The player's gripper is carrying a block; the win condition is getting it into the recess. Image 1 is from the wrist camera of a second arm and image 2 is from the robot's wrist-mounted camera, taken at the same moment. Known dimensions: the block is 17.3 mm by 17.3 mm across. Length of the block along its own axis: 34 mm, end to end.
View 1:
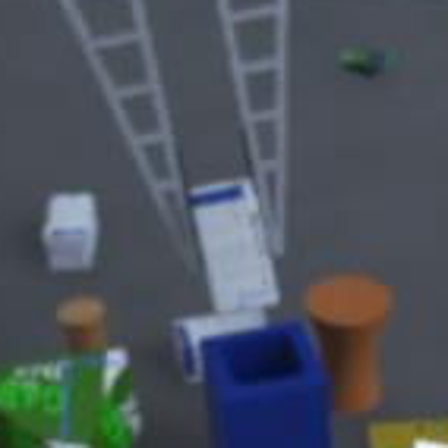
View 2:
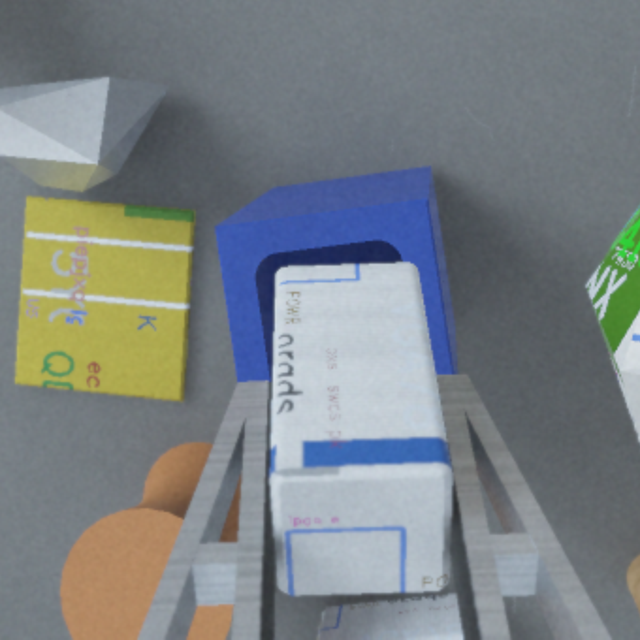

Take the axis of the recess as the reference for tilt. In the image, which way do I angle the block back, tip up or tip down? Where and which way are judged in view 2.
Tip down
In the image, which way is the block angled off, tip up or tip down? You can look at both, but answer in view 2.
Tip up
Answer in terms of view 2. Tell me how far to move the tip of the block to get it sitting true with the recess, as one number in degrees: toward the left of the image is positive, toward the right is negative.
-7°
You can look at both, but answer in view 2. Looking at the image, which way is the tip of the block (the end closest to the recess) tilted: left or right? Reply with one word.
left
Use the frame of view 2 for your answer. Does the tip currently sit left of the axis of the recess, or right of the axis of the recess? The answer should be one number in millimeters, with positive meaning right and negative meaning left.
+3.7
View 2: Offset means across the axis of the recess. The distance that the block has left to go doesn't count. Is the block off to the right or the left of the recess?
It's off to the right.
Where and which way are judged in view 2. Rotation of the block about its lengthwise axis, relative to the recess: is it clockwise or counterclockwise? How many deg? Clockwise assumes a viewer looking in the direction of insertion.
clockwise, 8°
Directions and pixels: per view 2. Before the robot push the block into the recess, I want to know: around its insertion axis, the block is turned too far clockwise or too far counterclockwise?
Too far clockwise
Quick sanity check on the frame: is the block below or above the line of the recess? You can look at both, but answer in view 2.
Above
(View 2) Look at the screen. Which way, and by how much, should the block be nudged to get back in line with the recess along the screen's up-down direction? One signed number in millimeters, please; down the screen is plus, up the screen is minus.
+5.7 mm
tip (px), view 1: x=246, y=306
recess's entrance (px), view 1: x=262, y=358
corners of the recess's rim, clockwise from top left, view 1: x=217, y=343, x=288, y=331, x=308, y=373, x=234, y=387
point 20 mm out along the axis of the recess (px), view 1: x=258, y=302
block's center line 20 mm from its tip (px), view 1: x=230, y=234
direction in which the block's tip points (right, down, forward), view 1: [0.18, 0.93, 0.31]
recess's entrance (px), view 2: x=335, y=320
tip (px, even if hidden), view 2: x=347, y=317
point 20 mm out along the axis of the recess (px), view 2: x=321, y=355
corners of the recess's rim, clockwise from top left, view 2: x=251, y=256, x=399, y=236, x=421, y=387, x=273, y=403
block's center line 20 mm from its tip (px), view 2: x=355, y=435
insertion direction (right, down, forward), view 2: [0.13, 0.00, 0.99]
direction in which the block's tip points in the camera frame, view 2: [0.00, -0.44, 0.90]
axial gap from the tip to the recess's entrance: 22.9 mm
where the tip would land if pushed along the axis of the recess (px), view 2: x=361, y=282
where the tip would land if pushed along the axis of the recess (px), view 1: x=251, y=371
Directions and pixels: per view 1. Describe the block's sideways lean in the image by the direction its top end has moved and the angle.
Left, 8°
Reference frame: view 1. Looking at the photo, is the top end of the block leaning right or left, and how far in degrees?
Left, 8°
